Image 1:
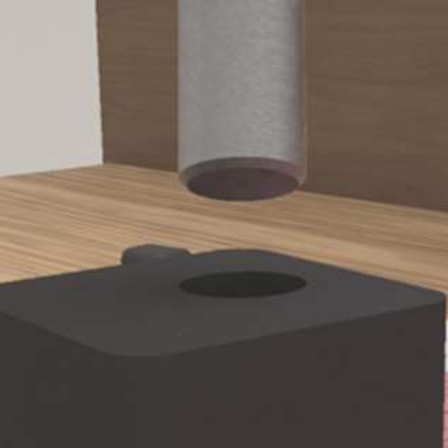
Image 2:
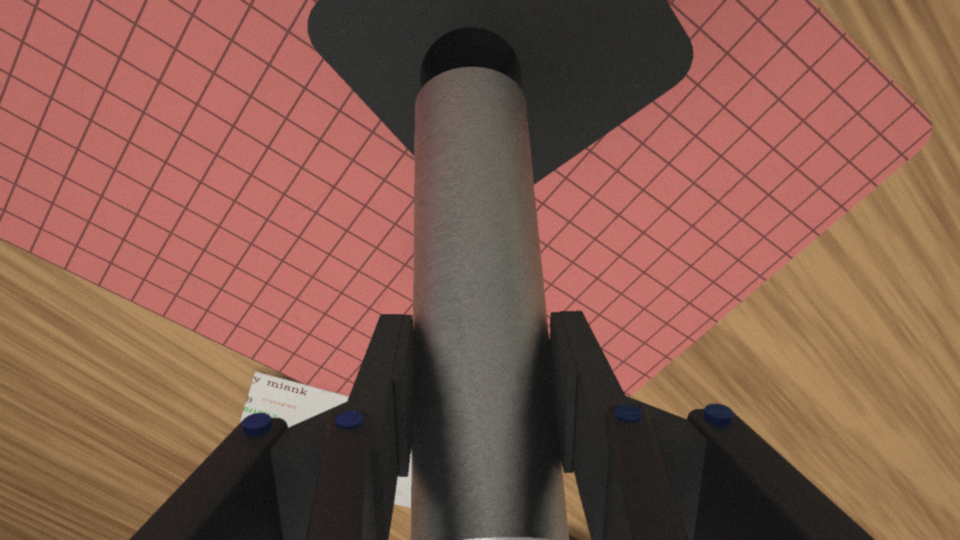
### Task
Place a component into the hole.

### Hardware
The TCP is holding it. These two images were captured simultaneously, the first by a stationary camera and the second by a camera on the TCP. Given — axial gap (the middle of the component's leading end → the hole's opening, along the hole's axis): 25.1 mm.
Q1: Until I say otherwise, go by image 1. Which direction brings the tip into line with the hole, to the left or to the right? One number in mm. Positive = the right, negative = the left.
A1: -0.5
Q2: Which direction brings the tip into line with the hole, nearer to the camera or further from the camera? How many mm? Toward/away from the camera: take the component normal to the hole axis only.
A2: Further, 1.3 mm
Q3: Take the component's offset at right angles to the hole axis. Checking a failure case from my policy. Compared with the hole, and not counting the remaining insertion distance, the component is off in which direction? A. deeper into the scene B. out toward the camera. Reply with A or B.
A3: B
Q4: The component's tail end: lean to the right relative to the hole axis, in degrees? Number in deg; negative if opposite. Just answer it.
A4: 0.7
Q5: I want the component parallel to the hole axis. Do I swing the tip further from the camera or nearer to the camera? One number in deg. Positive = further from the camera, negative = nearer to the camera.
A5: 25.7
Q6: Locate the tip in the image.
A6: [242, 185]
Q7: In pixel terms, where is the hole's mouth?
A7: [242, 284]
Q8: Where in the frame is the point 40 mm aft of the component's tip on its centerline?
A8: [241, 31]
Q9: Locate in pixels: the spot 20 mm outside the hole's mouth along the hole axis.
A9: [241, 205]
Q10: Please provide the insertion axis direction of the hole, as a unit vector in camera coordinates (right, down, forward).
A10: [0.03, 0.96, 0.29]
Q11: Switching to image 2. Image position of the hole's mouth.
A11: [470, 79]
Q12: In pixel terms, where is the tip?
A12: [470, 103]
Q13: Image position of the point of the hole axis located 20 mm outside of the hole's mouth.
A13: [471, 101]
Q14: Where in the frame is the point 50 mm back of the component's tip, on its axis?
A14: [476, 251]
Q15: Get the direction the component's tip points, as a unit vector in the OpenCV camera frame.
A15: [-0.04, -0.86, 0.50]
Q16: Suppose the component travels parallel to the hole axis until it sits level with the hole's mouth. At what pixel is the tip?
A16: [469, 75]
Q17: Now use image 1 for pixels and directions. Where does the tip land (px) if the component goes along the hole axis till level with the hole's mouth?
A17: [244, 285]
